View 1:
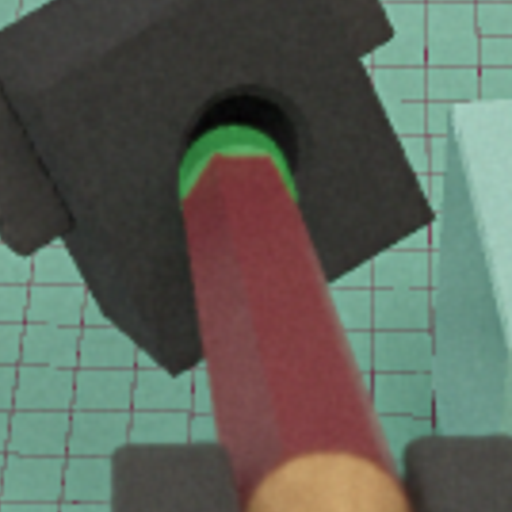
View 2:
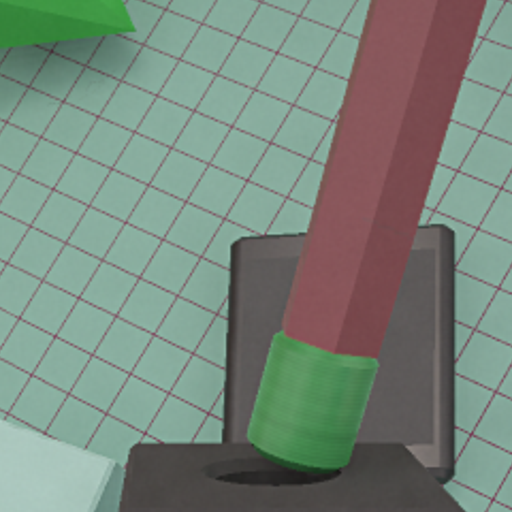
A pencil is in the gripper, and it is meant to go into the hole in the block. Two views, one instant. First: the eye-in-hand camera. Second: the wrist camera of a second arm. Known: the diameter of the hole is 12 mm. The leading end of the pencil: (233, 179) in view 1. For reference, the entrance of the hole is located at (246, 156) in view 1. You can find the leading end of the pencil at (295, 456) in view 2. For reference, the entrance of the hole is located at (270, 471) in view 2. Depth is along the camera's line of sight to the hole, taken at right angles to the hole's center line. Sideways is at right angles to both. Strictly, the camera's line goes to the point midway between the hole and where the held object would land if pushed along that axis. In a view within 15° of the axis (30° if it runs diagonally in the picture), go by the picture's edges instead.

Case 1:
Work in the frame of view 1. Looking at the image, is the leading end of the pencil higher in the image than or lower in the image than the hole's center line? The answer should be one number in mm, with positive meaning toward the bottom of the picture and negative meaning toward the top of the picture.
2.7
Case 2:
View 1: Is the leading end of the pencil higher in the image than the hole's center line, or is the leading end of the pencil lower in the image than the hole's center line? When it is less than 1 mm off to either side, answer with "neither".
lower
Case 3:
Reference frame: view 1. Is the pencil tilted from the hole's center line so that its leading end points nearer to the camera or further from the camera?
further
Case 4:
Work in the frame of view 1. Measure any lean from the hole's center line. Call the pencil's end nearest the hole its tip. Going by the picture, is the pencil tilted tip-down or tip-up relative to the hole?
tip-up
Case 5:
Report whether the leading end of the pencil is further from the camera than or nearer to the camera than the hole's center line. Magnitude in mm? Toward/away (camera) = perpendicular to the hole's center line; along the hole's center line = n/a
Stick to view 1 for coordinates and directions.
0.6 mm nearer
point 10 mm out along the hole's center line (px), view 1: (279, 173)
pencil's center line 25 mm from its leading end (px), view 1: (246, 231)
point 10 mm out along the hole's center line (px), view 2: (272, 373)
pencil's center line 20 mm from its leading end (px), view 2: (350, 267)
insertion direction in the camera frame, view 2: [0.00, 0.97, 0.26]
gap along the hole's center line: 1.3 mm
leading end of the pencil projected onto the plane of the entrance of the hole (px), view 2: (294, 469)
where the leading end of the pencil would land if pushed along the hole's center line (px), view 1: (228, 176)
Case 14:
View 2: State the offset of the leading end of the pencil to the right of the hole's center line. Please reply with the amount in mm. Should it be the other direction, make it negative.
2.5
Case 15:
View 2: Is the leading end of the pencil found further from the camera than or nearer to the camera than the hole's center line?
further
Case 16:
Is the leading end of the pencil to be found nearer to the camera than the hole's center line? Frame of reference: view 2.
no
